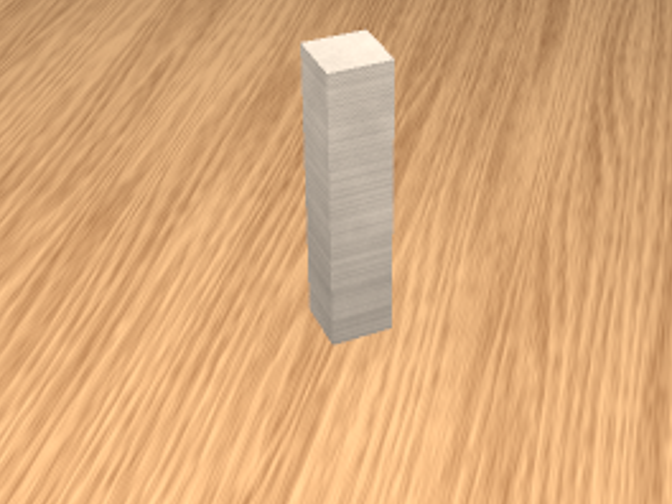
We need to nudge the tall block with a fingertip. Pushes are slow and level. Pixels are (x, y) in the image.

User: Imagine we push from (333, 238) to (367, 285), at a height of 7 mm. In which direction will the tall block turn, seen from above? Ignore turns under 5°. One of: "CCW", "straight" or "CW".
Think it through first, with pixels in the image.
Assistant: In the image, it goes mostly down.
The center of mass is at (348, 194). Projected to the push's height, it's at (349, 304).
The push's line passes right of the center of mass.
Pushing down, right of the center of mass, turns it clockwise.
Answer: CW
